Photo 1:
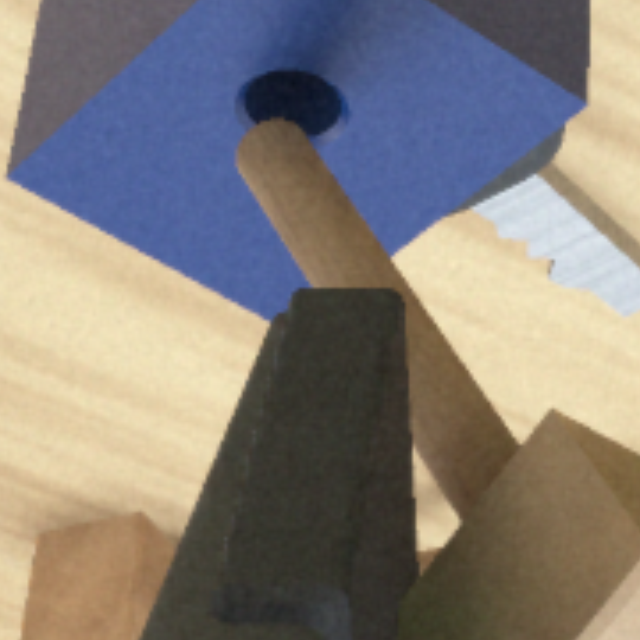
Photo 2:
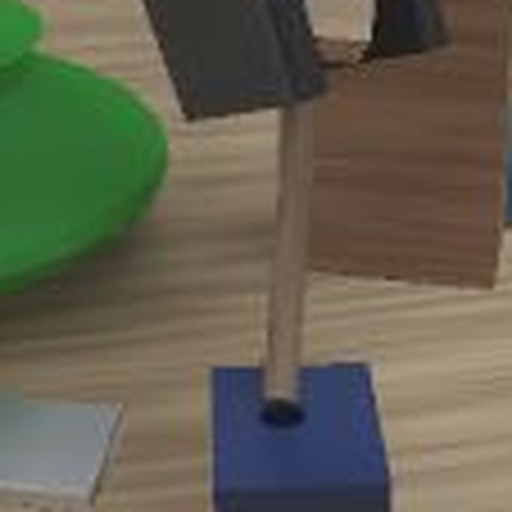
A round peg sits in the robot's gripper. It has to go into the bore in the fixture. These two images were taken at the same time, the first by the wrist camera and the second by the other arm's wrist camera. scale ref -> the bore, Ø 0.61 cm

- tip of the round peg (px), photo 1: (272, 153)
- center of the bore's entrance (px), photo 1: (292, 110)
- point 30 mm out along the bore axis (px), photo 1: (249, 501)
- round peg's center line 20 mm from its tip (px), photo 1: (378, 313)
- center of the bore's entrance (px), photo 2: (282, 413)
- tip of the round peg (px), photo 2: (279, 398)
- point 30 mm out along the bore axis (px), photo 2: (281, 216)
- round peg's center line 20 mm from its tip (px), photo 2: (290, 251)
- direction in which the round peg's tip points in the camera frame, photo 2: [-0.07, 1.00, 0.01]
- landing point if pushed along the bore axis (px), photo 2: (279, 418)
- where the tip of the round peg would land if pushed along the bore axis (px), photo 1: (276, 116)

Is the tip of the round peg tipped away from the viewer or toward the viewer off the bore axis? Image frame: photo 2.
toward

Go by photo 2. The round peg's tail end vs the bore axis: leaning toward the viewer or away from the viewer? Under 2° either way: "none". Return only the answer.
away

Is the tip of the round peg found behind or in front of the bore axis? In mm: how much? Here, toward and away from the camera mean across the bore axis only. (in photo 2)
1.1 mm in front

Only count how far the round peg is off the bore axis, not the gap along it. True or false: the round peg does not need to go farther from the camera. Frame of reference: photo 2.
False

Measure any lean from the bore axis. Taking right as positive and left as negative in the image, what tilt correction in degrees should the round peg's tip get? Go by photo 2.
4.5°

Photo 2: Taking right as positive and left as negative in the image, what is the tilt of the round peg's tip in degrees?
-4.5°

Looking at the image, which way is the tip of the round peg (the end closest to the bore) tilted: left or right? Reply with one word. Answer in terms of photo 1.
left
